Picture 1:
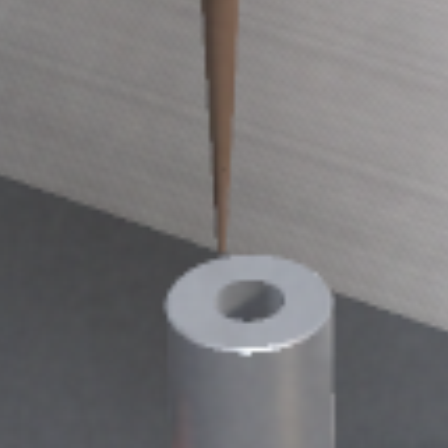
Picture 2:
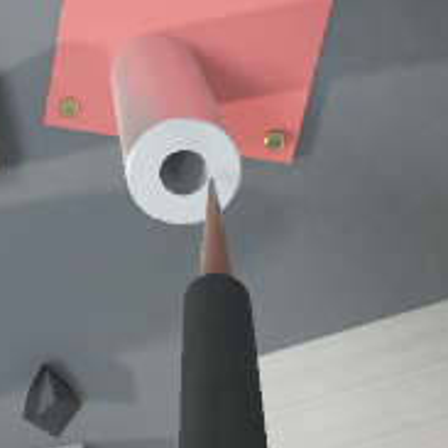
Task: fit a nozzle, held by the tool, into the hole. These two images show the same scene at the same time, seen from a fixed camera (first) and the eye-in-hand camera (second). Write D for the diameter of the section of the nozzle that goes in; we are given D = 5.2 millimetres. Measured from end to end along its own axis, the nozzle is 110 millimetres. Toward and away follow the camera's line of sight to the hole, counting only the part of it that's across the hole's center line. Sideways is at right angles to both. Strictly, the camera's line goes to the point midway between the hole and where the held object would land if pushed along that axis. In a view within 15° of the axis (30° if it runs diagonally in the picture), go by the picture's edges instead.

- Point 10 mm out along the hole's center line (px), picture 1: [247, 233]
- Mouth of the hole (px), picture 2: [184, 172]
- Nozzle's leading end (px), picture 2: [212, 180]
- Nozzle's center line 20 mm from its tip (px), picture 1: [221, 128]
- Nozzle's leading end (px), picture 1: [221, 250]
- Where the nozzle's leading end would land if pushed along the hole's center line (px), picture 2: [207, 168]
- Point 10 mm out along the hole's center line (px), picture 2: [190, 195]
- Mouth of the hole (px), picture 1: [248, 300]

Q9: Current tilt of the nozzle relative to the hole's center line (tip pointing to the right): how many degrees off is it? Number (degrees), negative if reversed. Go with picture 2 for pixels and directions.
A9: 6

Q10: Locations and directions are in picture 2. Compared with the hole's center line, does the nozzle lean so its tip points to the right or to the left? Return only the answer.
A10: Right

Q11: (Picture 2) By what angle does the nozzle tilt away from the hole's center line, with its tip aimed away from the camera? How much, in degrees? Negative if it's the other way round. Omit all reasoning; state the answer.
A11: 6
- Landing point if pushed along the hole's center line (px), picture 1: [222, 288]
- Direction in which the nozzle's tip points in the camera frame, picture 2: [0.18, -0.24, 0.95]
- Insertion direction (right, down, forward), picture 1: [0.02, 0.82, 0.58]
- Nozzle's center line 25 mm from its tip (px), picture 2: [214, 233]
